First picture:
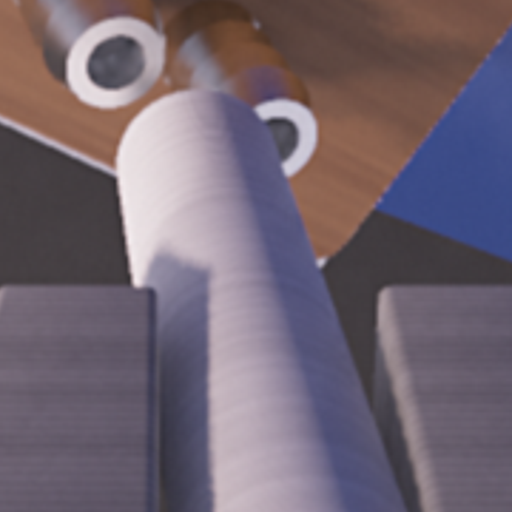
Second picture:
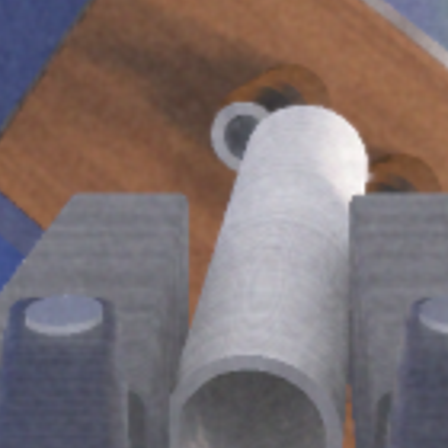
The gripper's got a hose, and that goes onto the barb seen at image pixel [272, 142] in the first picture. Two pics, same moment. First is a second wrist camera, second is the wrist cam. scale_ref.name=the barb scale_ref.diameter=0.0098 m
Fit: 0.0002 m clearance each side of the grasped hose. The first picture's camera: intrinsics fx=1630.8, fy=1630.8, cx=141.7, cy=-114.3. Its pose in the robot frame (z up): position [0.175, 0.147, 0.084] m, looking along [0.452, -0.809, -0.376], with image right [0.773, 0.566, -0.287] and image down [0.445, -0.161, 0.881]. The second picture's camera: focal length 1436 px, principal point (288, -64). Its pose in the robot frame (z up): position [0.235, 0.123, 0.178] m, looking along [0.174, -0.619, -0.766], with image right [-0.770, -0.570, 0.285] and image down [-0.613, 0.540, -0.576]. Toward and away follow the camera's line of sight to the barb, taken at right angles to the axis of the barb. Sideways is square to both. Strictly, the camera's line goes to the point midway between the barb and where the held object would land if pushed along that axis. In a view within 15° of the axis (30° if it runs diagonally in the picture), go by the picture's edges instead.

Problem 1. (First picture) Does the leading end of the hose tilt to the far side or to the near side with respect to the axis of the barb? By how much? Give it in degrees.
12 degrees to the far side

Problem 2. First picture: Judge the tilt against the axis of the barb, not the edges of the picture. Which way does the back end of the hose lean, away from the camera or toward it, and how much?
Toward the camera, 12 degrees.

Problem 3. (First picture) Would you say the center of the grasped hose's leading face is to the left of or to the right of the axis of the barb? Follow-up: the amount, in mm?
5.8 mm left

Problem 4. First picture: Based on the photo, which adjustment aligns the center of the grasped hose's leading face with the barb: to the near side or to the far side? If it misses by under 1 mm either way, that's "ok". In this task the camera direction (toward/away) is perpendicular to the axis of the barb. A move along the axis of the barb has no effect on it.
Far side

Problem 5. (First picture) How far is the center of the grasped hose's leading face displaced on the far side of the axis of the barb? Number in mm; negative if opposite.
-4.7
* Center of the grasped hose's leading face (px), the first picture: (197, 161)
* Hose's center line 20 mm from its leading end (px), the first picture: (231, 298)
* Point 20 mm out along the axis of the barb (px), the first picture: (374, 292)
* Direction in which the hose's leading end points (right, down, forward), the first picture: [-0.08, -0.29, 0.95]
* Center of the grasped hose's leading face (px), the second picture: (305, 162)
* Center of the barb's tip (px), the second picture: (245, 137)
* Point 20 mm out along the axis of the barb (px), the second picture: (175, 188)
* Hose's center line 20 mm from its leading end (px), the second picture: (288, 247)
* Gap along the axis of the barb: 2.8 mm
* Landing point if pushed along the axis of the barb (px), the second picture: (313, 155)
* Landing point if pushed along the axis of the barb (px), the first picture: (186, 142)
